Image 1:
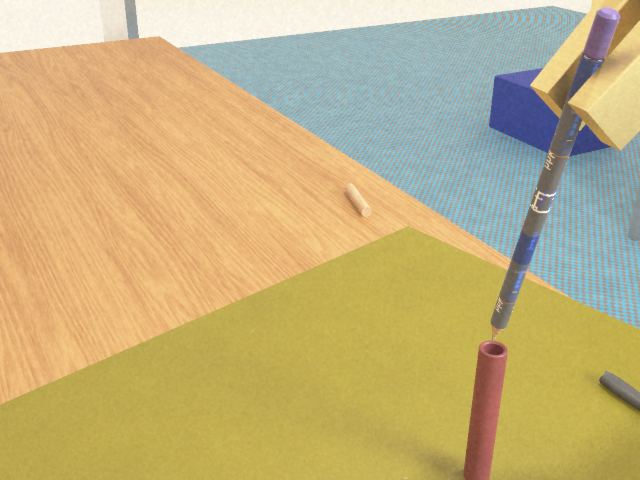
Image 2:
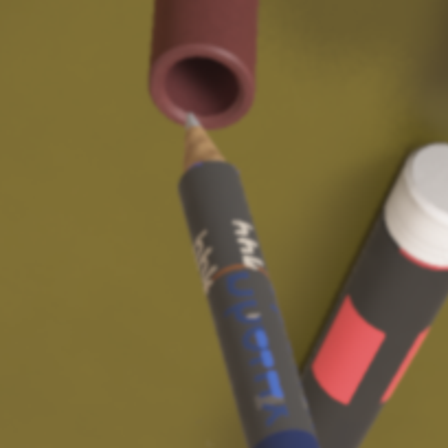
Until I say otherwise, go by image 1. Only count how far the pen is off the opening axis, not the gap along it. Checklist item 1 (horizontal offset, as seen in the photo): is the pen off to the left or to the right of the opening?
Left
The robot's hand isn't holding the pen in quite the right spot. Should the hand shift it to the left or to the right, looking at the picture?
It should shift it to the right.
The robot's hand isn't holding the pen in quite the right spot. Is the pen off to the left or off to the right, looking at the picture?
It's off to the left.
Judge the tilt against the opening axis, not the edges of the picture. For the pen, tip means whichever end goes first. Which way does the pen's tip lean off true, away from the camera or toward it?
Away
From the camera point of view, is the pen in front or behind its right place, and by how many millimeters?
Behind, 0.9 mm
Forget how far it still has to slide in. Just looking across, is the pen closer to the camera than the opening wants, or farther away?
farther away
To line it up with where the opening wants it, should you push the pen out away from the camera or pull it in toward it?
Pull in
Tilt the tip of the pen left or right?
Right
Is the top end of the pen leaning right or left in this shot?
Right.
